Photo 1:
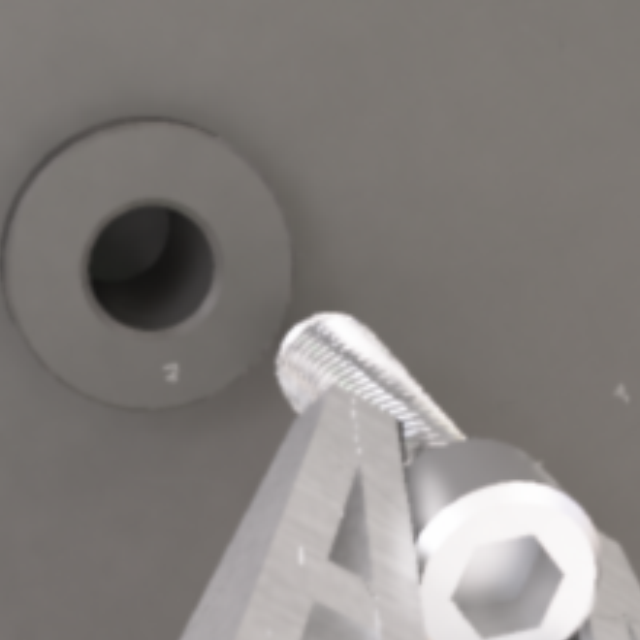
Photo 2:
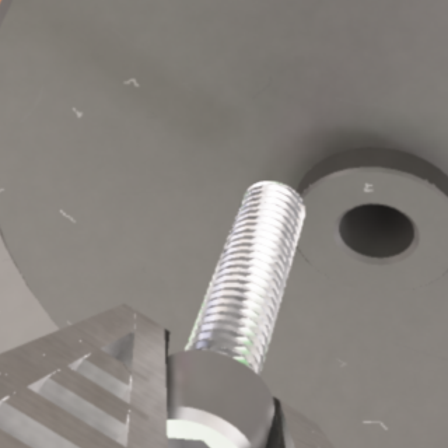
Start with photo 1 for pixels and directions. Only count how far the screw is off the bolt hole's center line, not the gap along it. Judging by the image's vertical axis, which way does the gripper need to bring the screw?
Up

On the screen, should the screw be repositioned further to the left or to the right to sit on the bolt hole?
It should be repositioned further to the left.

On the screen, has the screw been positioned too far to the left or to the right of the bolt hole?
It has been positioned too far to the right.

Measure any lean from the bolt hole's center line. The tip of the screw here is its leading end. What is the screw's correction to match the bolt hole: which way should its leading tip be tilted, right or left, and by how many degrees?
Right, 2 degrees

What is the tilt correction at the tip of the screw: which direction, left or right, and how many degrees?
Right, 2°

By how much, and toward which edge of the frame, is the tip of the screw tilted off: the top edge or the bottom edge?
7° toward the top edge

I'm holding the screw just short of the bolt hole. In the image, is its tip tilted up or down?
Up
